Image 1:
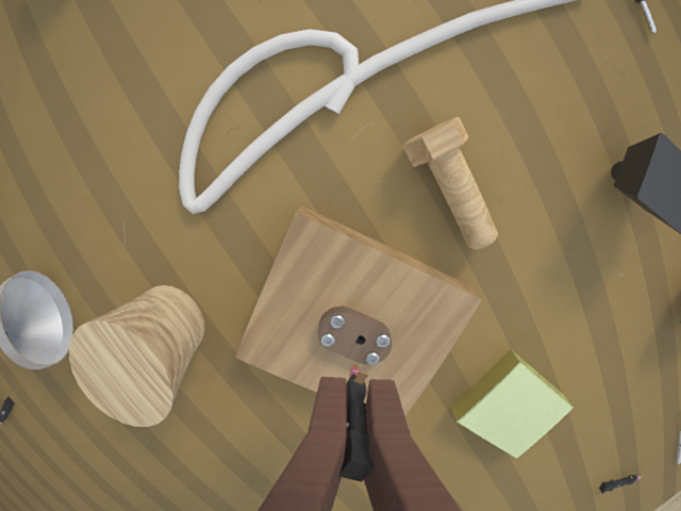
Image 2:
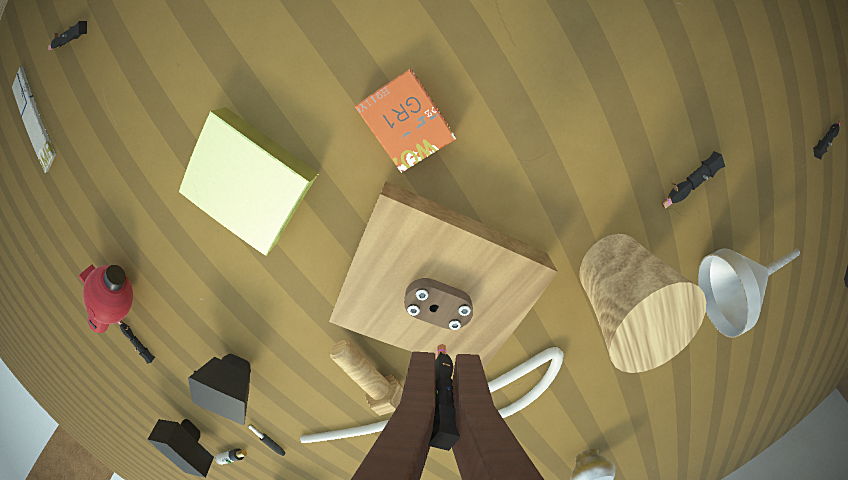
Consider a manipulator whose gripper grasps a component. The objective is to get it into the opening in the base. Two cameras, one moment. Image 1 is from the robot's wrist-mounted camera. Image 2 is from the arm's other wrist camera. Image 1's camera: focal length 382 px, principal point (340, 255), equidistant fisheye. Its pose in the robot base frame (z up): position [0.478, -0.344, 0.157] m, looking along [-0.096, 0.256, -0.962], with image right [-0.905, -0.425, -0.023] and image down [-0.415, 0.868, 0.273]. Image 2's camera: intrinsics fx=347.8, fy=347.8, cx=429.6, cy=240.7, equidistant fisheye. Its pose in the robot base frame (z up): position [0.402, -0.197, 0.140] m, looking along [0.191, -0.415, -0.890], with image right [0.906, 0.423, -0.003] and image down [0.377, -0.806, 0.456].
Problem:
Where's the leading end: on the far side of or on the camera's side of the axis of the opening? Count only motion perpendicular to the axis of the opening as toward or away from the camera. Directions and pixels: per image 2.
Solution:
Far side

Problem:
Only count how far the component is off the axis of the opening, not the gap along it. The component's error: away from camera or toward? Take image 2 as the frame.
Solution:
Away from the camera.

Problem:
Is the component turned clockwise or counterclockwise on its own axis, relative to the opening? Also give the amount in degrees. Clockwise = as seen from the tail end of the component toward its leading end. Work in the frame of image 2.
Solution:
Unclear from this view: probably between 24 degrees clockwise and 7 degrees counterclockwise. A closer look or another angle would help.

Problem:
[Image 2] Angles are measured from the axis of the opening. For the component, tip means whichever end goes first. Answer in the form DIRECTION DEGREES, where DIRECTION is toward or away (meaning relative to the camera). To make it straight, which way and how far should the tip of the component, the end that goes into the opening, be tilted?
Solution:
toward 6

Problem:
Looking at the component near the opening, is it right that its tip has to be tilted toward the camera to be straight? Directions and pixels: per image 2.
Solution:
Yes

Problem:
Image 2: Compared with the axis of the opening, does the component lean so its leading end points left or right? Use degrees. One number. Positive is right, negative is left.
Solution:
0

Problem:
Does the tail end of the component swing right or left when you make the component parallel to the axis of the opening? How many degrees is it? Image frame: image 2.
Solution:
0 degrees

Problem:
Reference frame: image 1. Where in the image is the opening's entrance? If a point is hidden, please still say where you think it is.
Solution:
(360, 340)

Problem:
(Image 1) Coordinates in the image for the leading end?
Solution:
(354, 368)

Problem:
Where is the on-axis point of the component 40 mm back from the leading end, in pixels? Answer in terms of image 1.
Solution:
(356, 461)

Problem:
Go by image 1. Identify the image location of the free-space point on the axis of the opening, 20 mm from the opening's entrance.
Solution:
(361, 367)

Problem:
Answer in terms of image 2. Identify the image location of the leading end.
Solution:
(441, 347)

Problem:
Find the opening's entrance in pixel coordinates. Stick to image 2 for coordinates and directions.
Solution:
(434, 308)

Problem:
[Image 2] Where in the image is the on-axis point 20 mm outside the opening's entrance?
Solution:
(434, 340)

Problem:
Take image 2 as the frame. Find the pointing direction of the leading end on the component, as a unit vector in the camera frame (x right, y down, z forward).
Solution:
[0.01, -0.37, 0.93]

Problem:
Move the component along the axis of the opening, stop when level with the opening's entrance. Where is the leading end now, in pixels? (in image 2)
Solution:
(440, 310)

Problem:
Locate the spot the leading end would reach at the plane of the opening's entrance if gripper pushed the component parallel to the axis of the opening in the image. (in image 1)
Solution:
(353, 337)

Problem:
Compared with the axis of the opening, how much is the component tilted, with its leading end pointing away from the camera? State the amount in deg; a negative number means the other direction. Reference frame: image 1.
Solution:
-6

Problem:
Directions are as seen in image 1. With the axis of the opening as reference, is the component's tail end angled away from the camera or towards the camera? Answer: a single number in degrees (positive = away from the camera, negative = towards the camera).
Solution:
6
